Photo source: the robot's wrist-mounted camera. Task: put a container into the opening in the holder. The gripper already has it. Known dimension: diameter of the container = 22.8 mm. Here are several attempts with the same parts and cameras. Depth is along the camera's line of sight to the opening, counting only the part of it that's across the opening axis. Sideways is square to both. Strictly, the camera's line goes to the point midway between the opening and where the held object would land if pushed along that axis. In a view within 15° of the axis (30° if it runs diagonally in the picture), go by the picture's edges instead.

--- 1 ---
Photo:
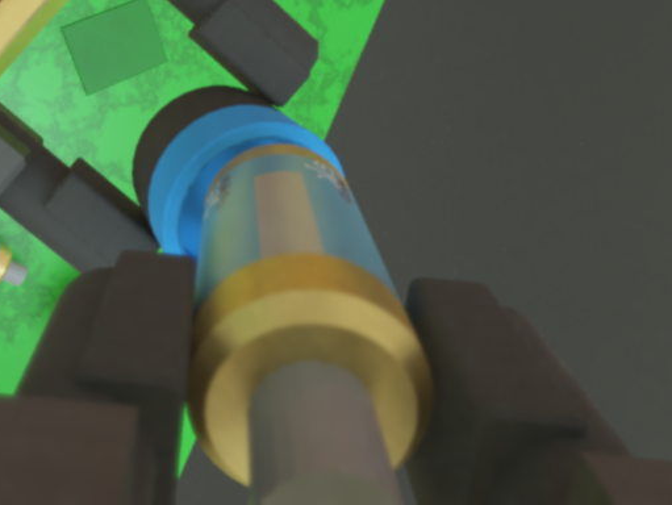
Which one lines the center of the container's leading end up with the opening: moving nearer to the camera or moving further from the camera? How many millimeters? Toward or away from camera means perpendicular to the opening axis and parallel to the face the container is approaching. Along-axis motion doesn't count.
Further, 1.2 mm
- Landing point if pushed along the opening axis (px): (268, 200)

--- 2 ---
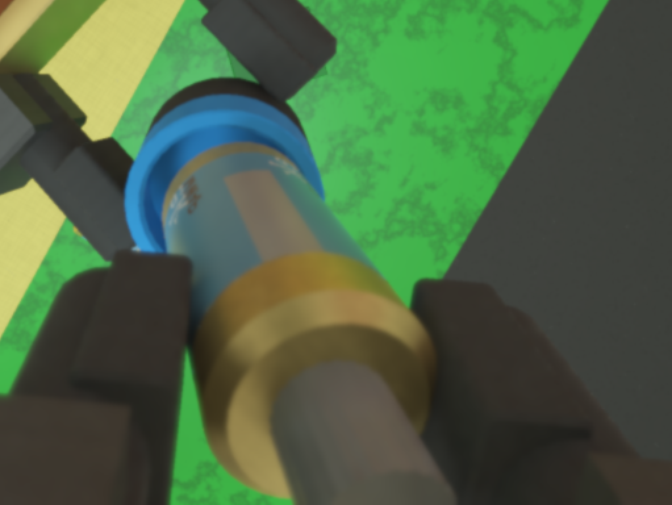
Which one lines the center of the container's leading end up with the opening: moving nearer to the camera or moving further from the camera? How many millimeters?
Further, 1.2 mm
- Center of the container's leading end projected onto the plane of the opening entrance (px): (234, 200)

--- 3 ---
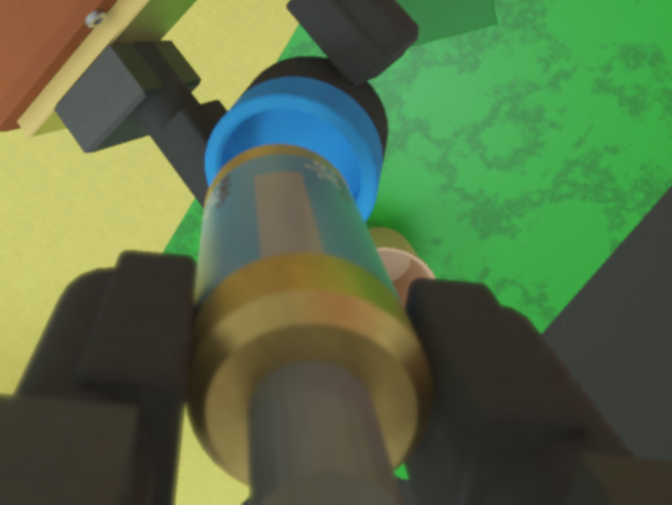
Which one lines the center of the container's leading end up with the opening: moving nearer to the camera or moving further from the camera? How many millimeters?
Further, 4.2 mm
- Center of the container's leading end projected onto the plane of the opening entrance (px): (299, 160)

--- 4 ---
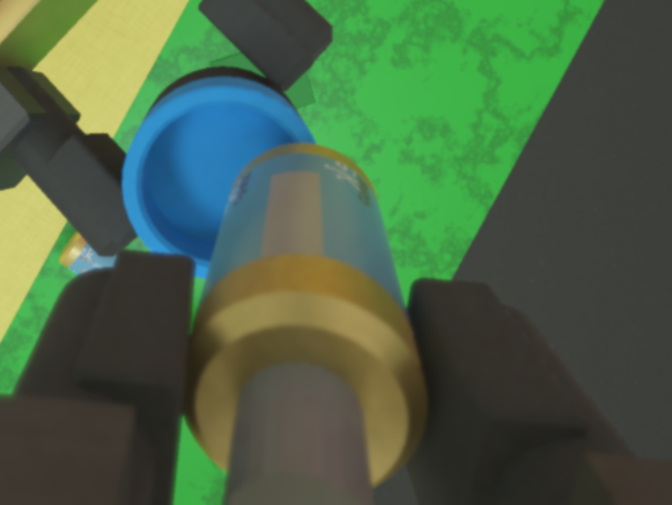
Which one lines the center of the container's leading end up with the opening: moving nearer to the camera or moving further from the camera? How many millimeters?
Nearer, 5.4 mm
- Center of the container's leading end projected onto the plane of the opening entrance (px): (301, 204)
